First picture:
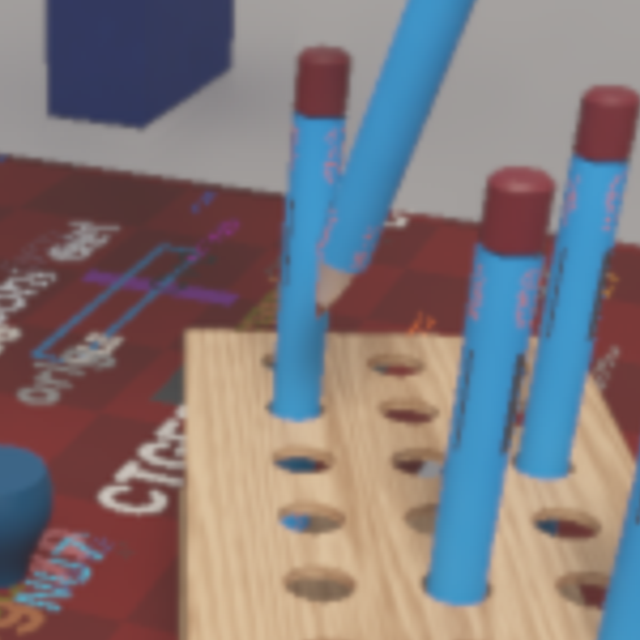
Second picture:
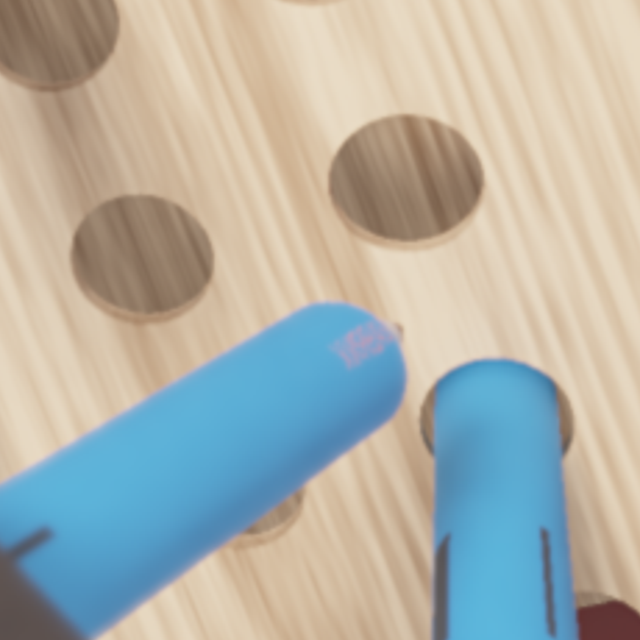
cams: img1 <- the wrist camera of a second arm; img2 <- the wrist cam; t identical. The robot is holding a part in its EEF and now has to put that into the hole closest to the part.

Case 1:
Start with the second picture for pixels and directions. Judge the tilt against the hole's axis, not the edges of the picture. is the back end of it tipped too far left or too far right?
left
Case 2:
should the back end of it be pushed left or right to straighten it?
right
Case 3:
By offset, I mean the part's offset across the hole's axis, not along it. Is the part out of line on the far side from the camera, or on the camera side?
On the far side from the camera, 1.2 mm.
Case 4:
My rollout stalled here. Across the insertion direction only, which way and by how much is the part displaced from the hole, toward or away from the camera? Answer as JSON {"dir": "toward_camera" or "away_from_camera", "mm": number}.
{"dir": "away_from_camera", "mm": 1.2}
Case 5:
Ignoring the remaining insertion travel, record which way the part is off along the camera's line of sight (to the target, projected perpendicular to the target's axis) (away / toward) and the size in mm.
Away, 1.2 mm
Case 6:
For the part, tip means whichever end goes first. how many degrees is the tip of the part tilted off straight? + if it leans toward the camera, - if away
-9°
